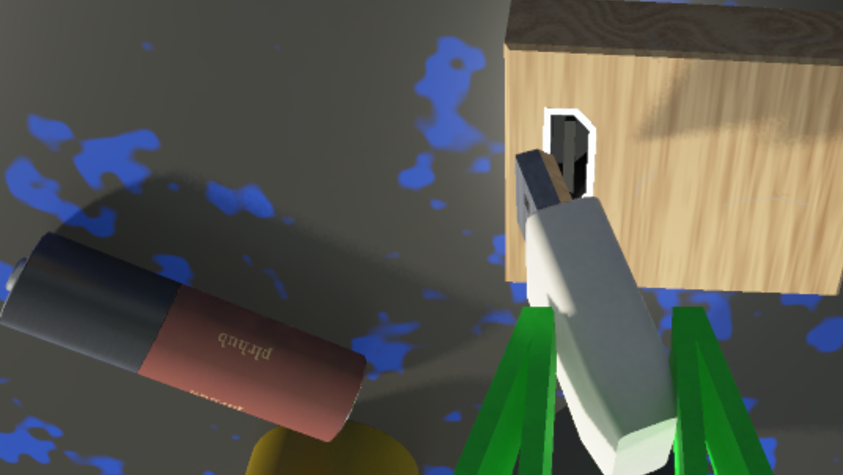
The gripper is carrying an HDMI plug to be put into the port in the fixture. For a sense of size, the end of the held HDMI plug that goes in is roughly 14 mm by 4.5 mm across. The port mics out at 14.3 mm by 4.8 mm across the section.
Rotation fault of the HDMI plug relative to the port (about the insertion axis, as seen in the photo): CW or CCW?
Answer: CCW
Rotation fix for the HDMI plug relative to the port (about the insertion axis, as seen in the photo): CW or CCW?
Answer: CW
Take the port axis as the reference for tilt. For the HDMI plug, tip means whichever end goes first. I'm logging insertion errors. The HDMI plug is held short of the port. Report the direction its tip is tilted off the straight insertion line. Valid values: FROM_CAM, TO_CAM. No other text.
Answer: TO_CAM
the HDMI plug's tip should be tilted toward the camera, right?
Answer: no
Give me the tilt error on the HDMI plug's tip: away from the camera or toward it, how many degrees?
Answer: Toward the camera, 18°
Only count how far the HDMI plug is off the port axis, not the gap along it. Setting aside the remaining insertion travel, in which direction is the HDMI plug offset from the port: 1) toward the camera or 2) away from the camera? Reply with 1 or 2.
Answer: 1
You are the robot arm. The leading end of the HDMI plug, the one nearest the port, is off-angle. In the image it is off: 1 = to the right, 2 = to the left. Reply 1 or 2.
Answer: 2
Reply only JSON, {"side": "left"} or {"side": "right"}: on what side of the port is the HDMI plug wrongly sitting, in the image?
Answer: {"side": "left"}
